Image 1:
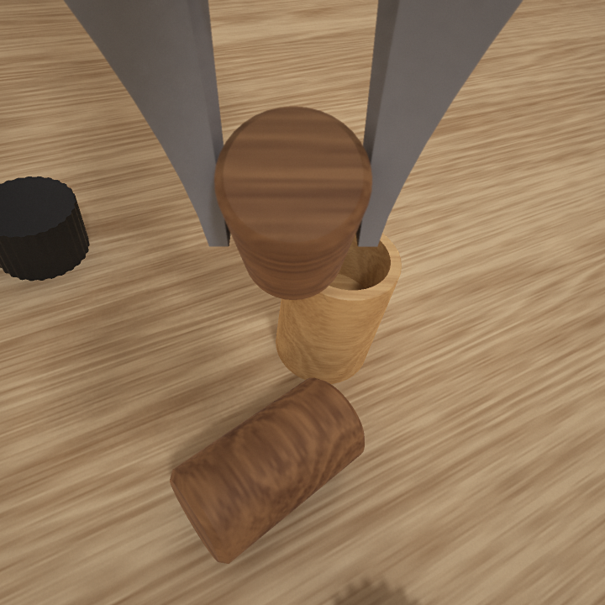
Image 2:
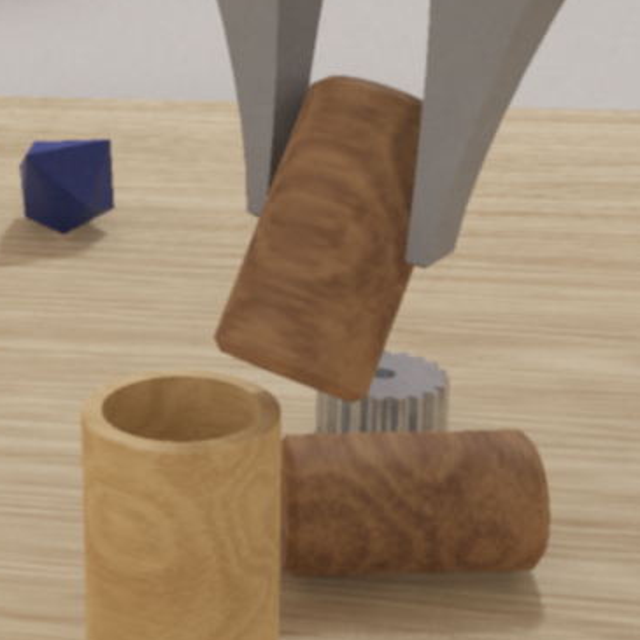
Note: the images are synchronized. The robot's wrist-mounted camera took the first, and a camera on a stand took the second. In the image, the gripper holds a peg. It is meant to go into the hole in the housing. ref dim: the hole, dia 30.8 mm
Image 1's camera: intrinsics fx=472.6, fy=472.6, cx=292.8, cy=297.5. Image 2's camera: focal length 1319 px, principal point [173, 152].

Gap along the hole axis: 8 mm
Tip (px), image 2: [285, 377]
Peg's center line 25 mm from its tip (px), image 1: [293, 226]
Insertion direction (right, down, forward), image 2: [0.01, 0.97, 0.22]
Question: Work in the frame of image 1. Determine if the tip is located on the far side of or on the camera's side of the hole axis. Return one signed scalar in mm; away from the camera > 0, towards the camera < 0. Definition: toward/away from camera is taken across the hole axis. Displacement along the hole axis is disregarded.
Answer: -11
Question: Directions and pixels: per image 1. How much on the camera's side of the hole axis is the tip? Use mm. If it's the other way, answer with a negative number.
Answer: 11
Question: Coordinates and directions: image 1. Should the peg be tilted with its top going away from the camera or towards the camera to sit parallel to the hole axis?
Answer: Away
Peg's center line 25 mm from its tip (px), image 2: [332, 253]
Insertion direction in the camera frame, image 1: [-0.11, 0.63, 0.77]
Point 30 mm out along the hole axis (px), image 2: [180, 257]
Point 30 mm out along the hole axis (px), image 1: [365, 181]
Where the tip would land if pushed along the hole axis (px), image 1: [290, 269]
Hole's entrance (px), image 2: [181, 407]
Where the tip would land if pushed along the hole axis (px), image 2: [285, 415]
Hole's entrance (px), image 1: [345, 255]
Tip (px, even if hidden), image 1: [293, 251]
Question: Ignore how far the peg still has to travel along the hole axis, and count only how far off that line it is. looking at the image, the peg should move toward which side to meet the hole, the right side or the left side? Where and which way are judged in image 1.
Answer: the right side
